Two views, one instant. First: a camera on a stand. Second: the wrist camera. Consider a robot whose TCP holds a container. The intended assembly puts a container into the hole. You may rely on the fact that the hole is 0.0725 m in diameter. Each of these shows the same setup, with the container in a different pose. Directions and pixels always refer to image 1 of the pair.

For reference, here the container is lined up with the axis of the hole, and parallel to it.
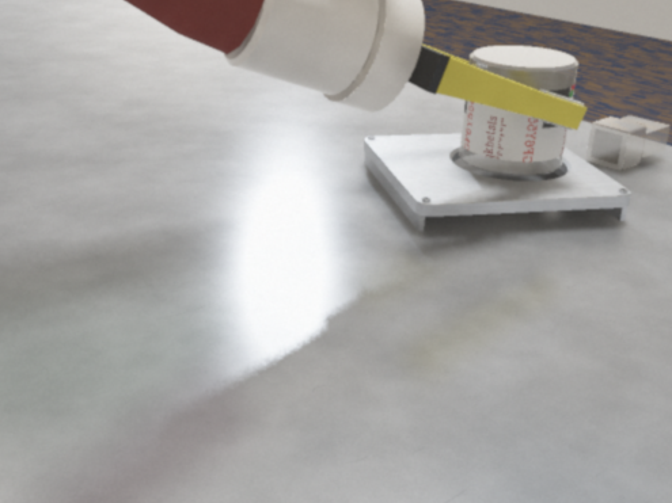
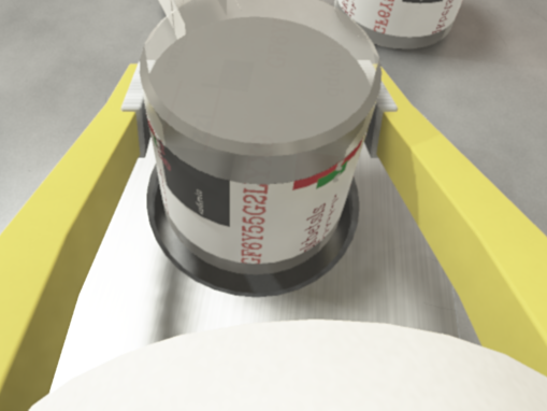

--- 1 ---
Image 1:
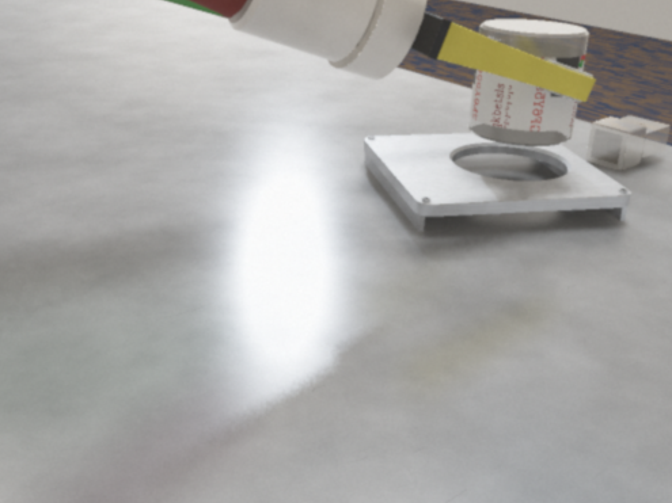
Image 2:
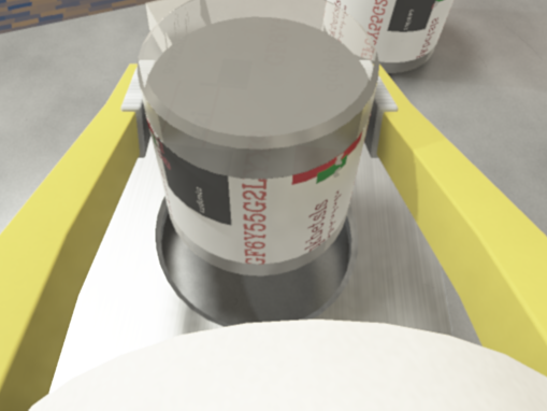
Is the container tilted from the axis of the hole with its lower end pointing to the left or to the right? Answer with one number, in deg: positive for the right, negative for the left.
-0.3

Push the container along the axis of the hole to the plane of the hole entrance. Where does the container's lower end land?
[515, 160]

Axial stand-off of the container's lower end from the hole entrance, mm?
18 mm
